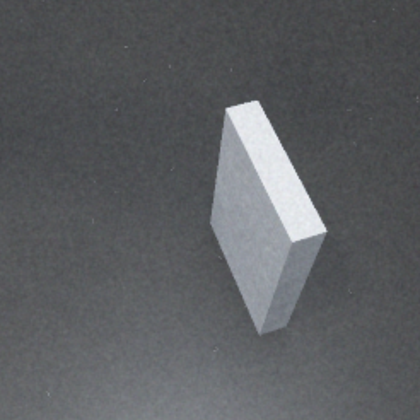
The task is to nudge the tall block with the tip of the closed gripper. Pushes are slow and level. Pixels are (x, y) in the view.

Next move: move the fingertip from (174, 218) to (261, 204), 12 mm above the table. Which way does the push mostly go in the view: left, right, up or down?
right

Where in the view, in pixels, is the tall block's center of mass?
(258, 226)

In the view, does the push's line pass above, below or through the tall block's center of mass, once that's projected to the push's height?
Above it

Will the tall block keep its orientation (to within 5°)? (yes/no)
no
